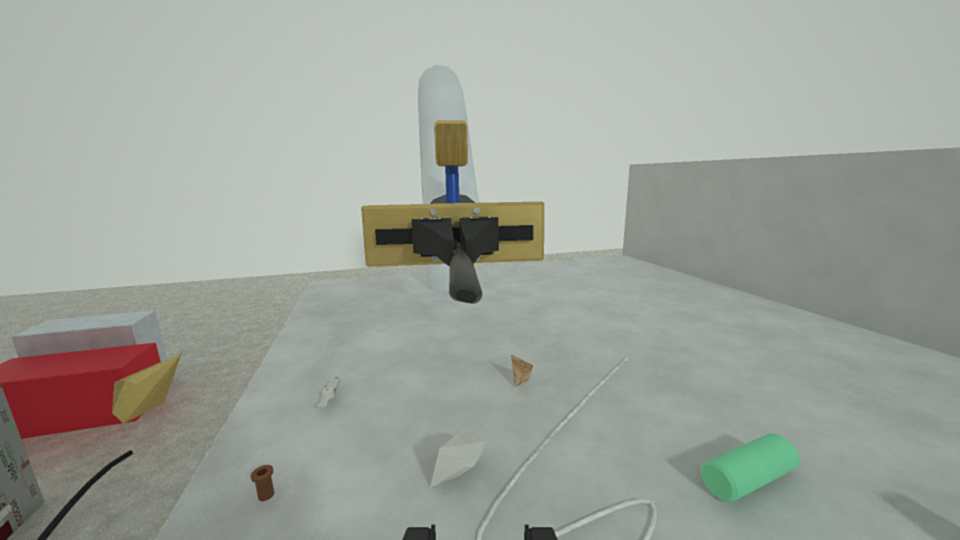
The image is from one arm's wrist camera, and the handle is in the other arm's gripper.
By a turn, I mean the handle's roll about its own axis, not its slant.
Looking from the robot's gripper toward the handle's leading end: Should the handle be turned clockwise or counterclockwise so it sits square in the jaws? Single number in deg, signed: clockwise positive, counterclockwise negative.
14
